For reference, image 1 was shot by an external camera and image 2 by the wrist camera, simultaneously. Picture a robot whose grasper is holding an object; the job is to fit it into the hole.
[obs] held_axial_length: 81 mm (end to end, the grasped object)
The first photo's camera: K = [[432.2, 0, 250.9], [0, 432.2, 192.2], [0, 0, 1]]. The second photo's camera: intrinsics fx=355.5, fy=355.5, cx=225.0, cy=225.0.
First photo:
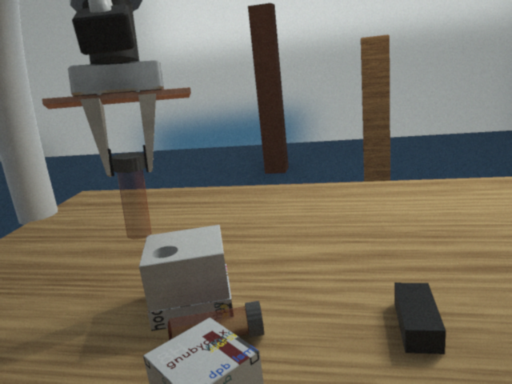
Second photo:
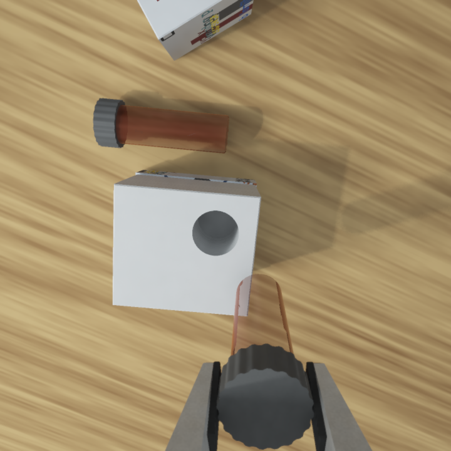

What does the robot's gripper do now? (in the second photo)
Swing the object's rear end 3 degrees right, pivoting on its tip. Move the object 21.0 mm left and 31.7 mm to the near side. Then slide it straight in.
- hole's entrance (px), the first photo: (164, 251)
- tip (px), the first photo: (139, 235)
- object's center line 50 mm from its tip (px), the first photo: (132, 186)
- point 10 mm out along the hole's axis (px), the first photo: (163, 242)
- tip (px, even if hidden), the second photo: (258, 294)
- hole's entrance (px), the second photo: (215, 233)
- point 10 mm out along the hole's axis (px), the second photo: (214, 238)
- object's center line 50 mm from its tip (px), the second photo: (261, 350)
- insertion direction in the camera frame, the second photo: [0.01, -0.24, 0.97]
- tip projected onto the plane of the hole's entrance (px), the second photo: (257, 287)
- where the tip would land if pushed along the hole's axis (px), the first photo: (141, 243)
